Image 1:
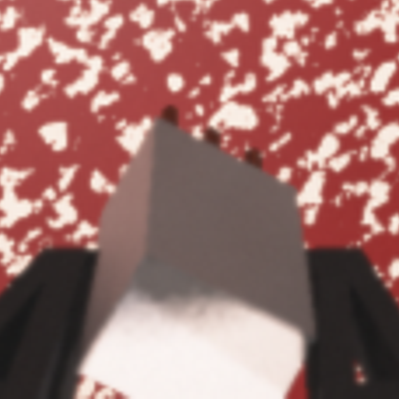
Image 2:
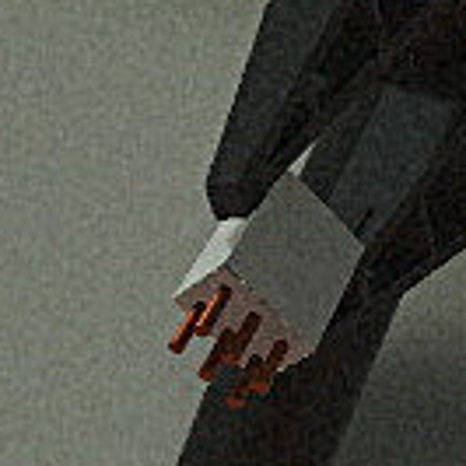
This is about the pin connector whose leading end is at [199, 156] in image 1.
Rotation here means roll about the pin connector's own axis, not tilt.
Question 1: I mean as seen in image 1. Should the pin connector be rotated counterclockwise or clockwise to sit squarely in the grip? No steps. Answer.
Counterclockwise
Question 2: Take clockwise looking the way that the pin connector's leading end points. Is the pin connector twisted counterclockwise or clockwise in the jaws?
Clockwise
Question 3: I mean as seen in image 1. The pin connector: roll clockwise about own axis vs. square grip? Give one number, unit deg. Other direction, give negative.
29
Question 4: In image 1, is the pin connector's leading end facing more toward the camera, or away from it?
Away
